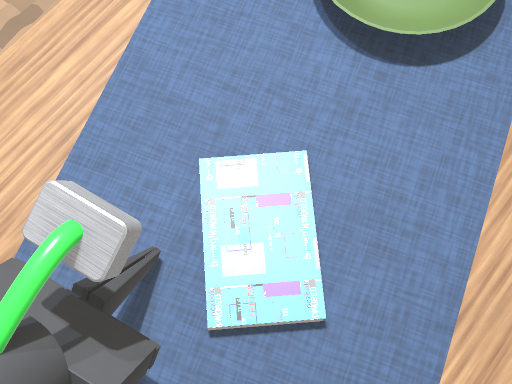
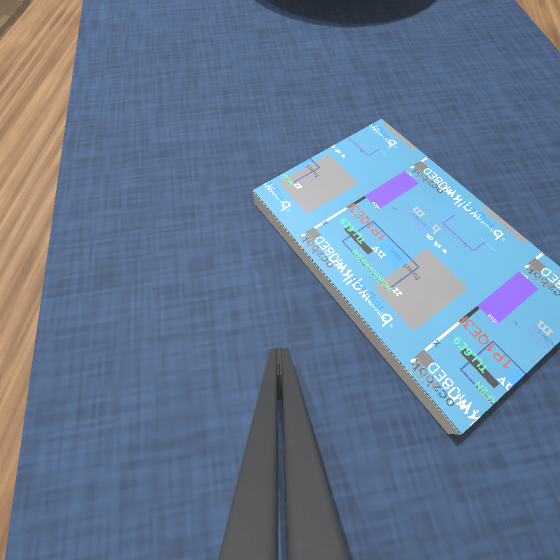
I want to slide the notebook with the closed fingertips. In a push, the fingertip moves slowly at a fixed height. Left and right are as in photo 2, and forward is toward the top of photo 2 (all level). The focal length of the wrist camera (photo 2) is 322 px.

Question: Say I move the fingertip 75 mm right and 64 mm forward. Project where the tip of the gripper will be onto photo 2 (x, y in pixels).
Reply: [427, 230]

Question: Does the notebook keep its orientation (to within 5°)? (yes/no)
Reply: yes

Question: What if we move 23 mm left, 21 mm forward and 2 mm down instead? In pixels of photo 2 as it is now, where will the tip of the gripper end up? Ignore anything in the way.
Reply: [227, 312]

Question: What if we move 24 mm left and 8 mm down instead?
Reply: [225, 361]
